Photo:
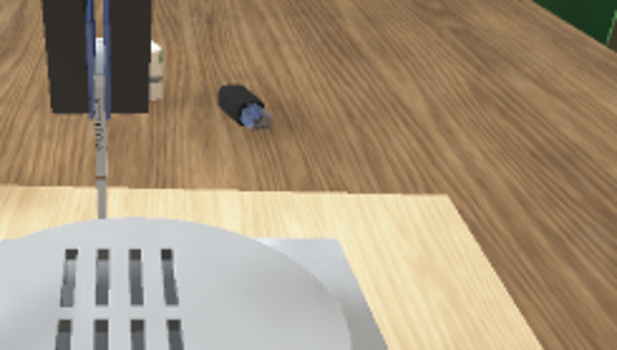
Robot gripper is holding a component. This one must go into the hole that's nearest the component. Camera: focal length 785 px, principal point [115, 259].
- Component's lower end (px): [102, 193]
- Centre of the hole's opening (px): [102, 275]
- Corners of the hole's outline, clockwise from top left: [97, 248], [109, 248], [108, 305], [95, 305]
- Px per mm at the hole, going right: 4.1
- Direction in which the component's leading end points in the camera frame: [0.01, 0.84, 0.54]
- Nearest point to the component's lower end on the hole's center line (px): [101, 192]
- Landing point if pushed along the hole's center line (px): [104, 276]
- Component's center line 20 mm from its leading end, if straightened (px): [101, 110]
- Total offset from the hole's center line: 0.4 mm
